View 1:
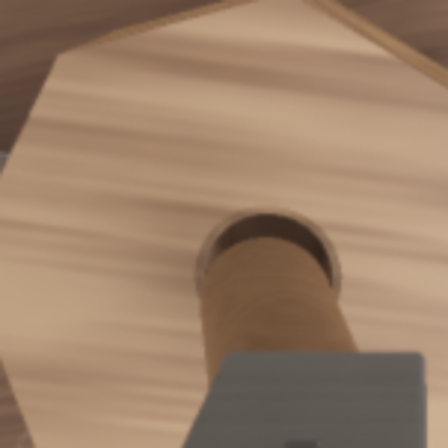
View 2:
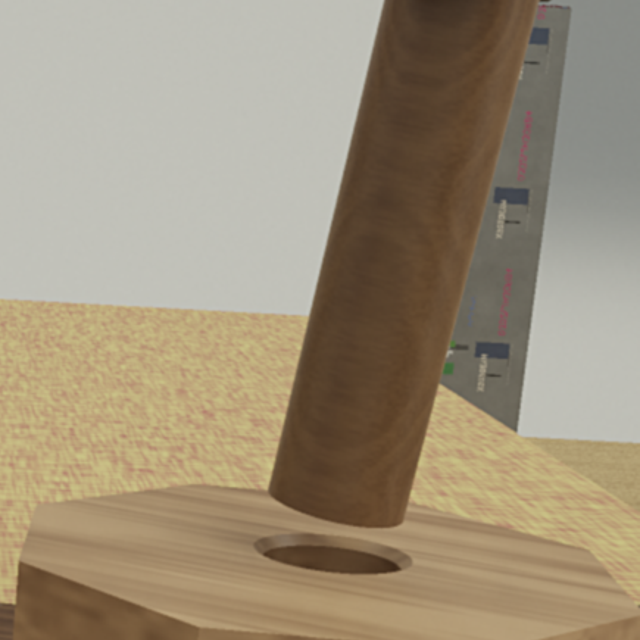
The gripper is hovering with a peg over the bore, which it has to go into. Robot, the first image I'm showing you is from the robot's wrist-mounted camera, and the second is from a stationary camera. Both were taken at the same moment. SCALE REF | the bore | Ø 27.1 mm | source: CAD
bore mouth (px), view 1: (268, 278)
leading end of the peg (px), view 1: (265, 301)
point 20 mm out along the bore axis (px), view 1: (262, 304)
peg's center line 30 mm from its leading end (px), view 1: (278, 348)
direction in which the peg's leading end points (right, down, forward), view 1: [-0.19, -0.36, 0.91]
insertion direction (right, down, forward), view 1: [-0.05, -0.34, 0.94]
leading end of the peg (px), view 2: (335, 504)
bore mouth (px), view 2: (332, 553)
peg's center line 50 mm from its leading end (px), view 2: (397, 254)
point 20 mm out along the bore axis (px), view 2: (343, 454)
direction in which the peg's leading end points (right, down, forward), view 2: [-0.17, 0.94, 0.30]
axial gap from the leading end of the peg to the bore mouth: 10 mm
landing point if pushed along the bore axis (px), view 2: (329, 555)
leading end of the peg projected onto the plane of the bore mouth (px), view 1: (268, 288)
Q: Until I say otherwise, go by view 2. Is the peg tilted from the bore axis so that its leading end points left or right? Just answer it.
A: left
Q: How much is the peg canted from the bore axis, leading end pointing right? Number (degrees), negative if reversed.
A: -7
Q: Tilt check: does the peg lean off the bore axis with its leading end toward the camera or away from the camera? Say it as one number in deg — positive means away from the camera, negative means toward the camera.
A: 3
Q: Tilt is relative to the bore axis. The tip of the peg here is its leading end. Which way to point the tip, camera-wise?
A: Toward the camera.
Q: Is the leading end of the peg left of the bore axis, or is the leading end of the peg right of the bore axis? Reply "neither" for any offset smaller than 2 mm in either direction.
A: neither
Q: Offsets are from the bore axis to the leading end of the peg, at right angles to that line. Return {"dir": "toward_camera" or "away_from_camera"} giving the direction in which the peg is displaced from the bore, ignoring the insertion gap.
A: {"dir": "toward_camera"}
